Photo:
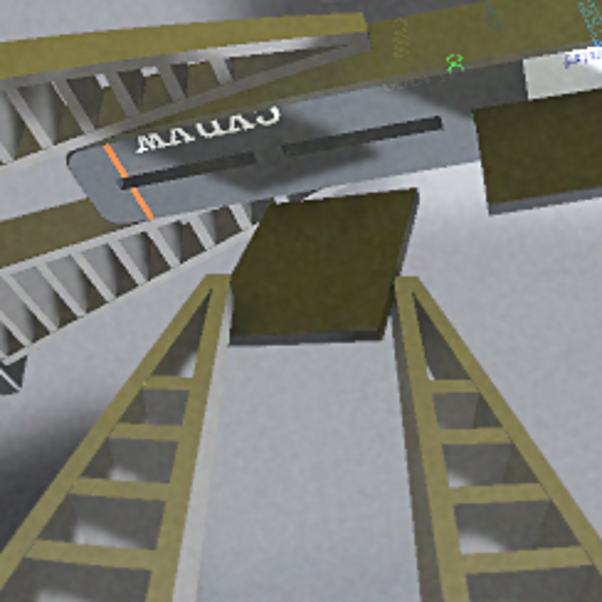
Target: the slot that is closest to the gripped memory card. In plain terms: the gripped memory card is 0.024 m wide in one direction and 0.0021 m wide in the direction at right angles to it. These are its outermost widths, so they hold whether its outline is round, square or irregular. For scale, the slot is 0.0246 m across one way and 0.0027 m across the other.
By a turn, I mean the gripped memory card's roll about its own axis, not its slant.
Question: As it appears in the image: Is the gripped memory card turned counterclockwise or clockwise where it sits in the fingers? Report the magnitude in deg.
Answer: Counterclockwise, 17 degrees
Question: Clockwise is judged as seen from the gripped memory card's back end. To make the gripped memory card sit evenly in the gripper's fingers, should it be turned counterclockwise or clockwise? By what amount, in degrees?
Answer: Clockwise, 17 degrees
